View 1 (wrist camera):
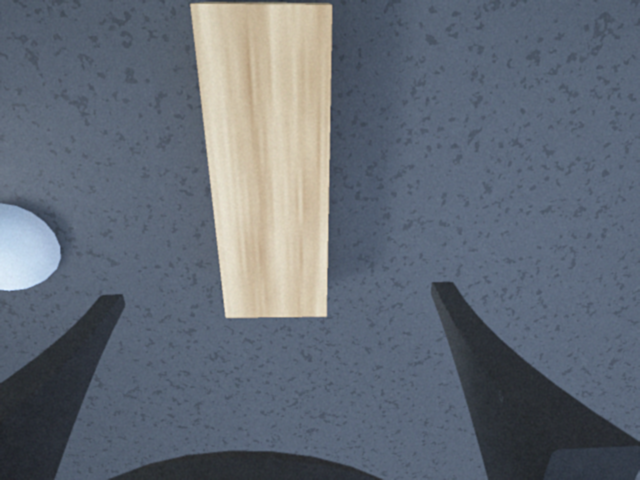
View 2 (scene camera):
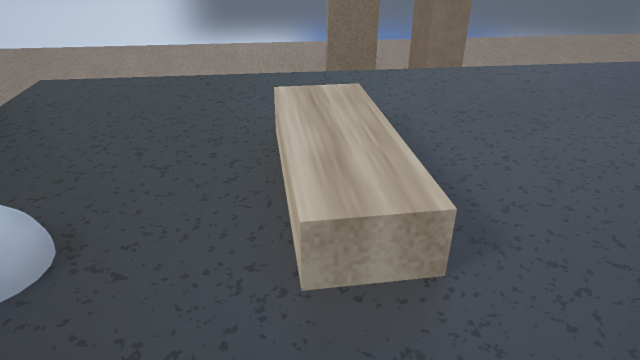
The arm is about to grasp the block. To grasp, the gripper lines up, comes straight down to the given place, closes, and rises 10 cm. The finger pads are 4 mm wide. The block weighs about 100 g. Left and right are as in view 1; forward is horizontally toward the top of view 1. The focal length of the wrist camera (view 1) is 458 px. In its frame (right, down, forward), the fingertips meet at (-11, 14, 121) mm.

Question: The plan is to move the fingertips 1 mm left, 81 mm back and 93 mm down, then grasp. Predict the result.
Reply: The fingers miss it, and close on air.

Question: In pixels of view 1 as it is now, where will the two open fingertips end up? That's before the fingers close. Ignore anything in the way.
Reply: (215, 320) and (368, 314)

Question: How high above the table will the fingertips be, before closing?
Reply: 11 mm

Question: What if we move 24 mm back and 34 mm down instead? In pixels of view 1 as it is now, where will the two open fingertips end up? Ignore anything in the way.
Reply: (171, 297) and (400, 289)

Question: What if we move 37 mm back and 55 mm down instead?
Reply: (189, 293) and (388, 285)
